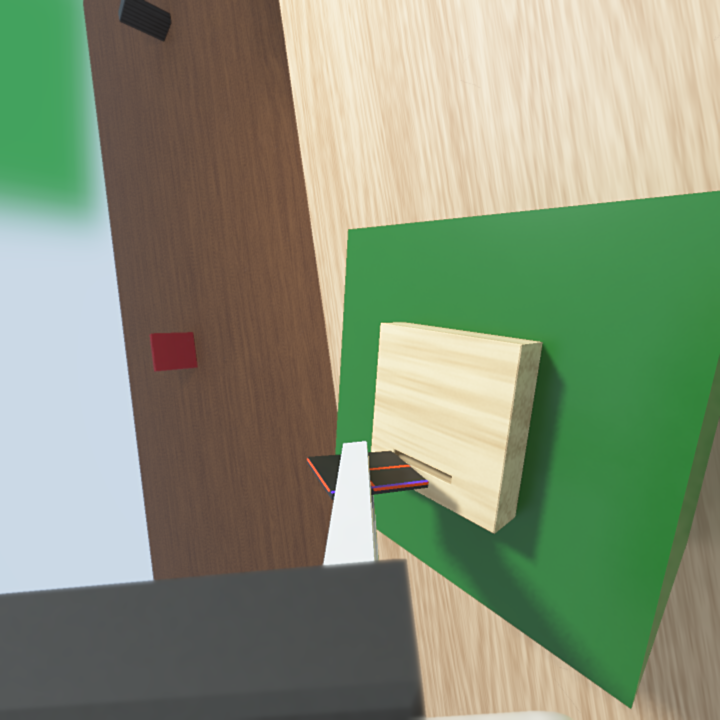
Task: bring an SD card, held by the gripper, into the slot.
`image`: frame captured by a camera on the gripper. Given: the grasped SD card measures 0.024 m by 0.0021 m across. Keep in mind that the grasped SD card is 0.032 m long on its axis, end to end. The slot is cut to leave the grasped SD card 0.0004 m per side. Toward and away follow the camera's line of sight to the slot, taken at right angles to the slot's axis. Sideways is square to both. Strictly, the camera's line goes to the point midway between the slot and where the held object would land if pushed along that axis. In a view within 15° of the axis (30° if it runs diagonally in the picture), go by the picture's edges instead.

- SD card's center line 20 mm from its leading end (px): (354, 472)
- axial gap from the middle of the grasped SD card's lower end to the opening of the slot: 5.7 mm
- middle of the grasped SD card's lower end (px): (408, 467)
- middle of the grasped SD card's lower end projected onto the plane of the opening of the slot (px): (419, 463)
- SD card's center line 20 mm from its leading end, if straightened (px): (365, 485)
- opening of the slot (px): (420, 465)

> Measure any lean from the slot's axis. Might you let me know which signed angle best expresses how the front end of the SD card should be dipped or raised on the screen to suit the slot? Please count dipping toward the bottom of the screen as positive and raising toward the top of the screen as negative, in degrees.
-14°

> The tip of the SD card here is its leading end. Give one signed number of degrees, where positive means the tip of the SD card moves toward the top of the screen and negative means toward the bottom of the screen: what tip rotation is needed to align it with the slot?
14
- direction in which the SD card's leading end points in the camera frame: [0.91, 0.04, 0.42]

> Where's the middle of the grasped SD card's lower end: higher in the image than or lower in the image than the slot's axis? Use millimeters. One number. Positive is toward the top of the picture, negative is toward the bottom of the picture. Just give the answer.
1.1

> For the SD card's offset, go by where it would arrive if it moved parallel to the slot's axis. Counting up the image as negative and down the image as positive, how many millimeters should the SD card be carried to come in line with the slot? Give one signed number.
+1.1 mm

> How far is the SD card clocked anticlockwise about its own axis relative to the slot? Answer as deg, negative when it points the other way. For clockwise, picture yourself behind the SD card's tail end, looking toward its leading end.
0

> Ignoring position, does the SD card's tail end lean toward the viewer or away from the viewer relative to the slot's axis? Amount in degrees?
away, 13°

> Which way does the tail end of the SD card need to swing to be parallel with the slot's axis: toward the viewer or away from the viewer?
toward
